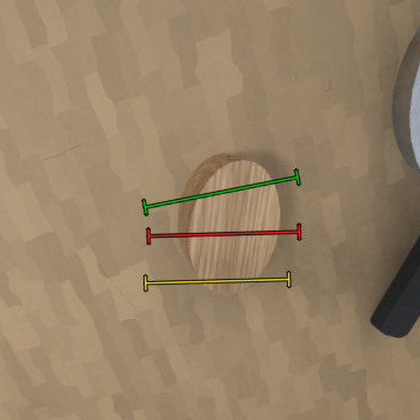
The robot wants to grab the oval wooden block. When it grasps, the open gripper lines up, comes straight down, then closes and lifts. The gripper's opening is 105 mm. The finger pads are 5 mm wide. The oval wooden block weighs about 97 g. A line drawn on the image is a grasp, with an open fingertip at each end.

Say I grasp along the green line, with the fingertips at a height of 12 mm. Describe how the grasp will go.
It's held firmly, and lifts cleanly.
